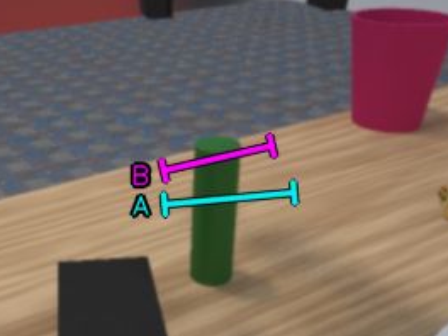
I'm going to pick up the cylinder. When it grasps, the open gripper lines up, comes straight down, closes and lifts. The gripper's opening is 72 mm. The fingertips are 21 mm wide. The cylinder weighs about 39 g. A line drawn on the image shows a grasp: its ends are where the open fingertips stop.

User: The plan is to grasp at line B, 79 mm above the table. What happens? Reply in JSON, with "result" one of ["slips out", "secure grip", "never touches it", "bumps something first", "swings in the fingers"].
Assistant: {"result": "secure grip"}
